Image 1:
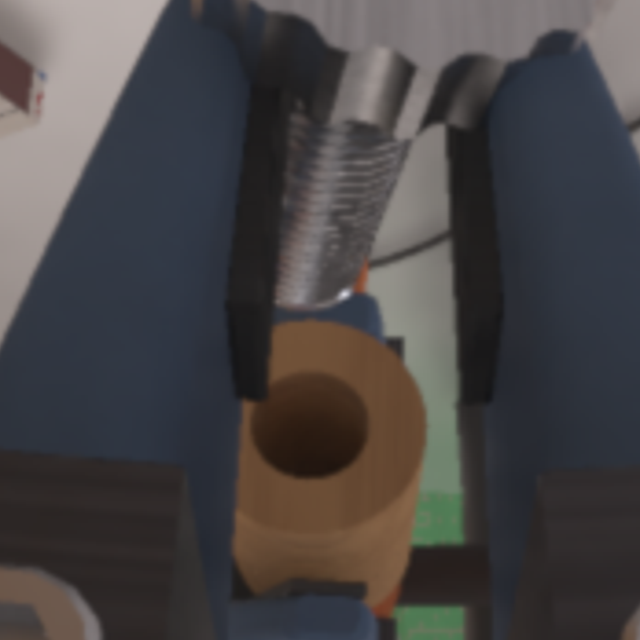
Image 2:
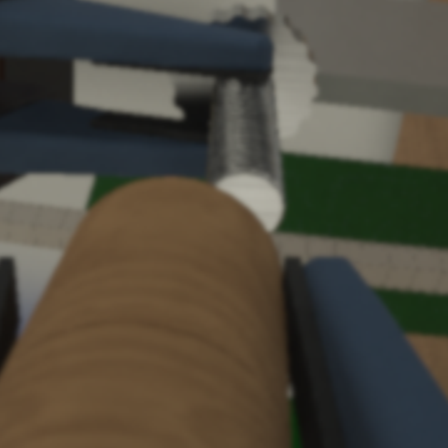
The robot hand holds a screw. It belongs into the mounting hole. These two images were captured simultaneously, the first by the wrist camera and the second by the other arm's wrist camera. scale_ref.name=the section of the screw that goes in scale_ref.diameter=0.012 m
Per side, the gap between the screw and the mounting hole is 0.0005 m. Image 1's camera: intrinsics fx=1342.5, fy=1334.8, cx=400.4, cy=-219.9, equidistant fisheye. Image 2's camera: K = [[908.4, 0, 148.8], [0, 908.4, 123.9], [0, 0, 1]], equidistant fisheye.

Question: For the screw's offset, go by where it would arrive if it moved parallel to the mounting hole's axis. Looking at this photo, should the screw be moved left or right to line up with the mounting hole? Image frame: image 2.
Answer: It should be moved left.
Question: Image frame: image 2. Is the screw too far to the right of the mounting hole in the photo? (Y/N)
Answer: Y
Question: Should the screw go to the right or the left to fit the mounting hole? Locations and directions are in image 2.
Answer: It should go to the left.
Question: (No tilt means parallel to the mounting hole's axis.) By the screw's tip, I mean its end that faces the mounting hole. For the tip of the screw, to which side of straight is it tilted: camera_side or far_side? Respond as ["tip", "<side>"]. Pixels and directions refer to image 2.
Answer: ["tip", "far_side"]
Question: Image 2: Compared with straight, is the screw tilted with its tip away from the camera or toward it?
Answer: It's tilted with its tip away from the camera.
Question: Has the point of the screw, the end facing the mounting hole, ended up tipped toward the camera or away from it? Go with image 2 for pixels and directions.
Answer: Away from it
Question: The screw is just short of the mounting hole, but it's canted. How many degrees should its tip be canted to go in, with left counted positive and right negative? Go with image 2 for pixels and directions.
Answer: +2°
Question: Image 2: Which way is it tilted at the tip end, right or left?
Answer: right
